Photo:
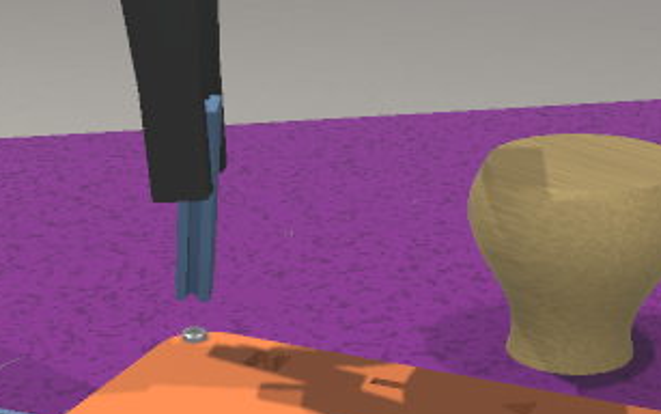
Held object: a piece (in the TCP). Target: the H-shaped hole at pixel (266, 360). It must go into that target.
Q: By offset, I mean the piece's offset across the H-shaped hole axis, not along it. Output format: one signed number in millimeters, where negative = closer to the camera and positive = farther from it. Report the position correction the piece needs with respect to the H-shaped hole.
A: -8.2
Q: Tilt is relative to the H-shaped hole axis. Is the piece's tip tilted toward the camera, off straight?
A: No.
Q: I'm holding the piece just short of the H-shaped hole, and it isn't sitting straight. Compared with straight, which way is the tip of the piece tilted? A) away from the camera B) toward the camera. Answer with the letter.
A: A
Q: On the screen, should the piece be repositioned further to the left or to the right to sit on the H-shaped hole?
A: It should be repositioned further to the right.
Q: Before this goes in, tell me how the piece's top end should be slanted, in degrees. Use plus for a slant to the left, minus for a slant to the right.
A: +3°
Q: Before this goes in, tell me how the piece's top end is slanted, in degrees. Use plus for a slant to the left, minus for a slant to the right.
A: -3°
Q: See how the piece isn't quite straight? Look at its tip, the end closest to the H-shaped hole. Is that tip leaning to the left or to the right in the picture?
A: Left
